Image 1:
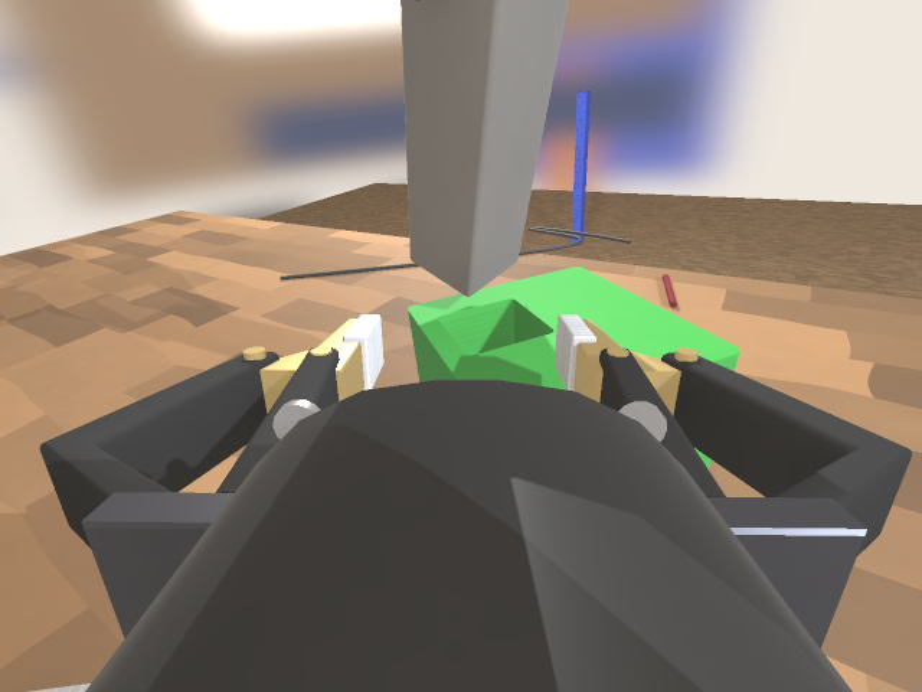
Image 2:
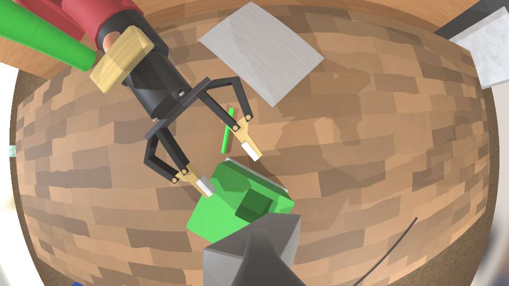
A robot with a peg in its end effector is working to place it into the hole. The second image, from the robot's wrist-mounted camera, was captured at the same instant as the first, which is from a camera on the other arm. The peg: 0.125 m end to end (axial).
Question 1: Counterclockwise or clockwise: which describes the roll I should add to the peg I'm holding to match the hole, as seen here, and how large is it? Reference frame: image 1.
Clockwise, 26.8°.

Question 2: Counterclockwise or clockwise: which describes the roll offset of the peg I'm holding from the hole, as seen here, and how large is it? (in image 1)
Counterclockwise, 26.8°.

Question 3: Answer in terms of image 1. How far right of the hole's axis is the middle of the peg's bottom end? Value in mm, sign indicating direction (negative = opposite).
-10

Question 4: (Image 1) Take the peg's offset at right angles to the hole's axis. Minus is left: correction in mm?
10 mm

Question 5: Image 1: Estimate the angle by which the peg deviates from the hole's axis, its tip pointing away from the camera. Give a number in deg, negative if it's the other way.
+19.7

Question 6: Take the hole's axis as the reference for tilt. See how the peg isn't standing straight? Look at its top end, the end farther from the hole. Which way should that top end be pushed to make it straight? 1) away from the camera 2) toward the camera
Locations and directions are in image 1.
1

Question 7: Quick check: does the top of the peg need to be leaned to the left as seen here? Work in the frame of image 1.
Yes.

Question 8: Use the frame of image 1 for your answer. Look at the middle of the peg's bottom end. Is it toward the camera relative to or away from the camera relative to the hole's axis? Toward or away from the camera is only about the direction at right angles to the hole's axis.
Away

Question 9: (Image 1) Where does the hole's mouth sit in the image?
[492, 324]

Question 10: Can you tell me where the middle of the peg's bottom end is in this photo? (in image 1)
[464, 260]

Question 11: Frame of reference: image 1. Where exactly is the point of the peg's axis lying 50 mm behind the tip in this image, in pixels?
[472, 155]

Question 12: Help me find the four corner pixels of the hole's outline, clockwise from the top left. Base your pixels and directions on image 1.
[436, 317], [512, 297], [556, 331], [468, 356]

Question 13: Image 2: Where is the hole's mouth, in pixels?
[256, 209]

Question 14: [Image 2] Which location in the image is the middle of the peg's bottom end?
[283, 229]

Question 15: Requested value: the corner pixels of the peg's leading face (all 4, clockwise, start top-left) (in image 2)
[269, 213], [300, 215], [297, 245], [266, 241]

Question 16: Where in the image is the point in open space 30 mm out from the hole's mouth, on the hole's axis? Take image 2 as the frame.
[256, 218]

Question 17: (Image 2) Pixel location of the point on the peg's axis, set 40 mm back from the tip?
[275, 240]

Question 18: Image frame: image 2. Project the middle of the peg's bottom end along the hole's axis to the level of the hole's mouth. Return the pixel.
[281, 223]

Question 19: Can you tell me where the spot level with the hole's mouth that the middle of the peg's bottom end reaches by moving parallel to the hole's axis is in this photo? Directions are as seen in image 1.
[467, 293]

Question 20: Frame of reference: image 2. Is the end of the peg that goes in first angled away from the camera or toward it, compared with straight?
away
